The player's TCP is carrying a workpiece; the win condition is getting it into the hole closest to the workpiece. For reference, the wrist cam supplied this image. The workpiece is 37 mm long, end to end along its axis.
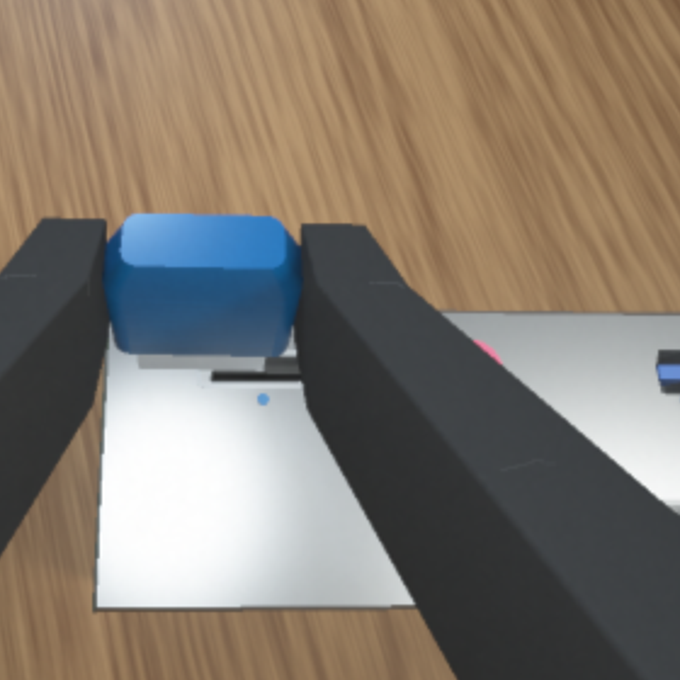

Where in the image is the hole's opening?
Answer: (262, 368)
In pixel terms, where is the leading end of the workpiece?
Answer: (200, 357)
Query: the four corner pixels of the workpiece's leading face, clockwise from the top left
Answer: (140, 344), (262, 346), (263, 371), (138, 369)
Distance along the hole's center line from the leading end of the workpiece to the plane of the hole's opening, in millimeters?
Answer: Hard to tell when looking along the axis: roughly 0 to 10 mm. A side view would settle it.
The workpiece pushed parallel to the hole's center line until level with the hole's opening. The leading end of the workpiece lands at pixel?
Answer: (199, 362)
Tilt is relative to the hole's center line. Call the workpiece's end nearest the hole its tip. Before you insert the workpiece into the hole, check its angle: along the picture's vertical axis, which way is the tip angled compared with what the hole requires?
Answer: Down
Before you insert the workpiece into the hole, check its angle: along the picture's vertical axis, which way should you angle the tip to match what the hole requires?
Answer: Up
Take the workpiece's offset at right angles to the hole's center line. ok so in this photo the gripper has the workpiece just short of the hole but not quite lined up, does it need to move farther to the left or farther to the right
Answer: farther to the right
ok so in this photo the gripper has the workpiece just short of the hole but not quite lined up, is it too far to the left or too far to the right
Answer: too far to the left
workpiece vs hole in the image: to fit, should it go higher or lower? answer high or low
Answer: low
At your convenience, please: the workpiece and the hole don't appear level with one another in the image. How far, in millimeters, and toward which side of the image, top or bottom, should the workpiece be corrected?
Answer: Toward the bottom, 0.9 mm
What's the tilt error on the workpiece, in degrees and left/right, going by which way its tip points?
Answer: 2.1° right
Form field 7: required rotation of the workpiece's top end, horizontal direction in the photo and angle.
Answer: Right, 2.1°
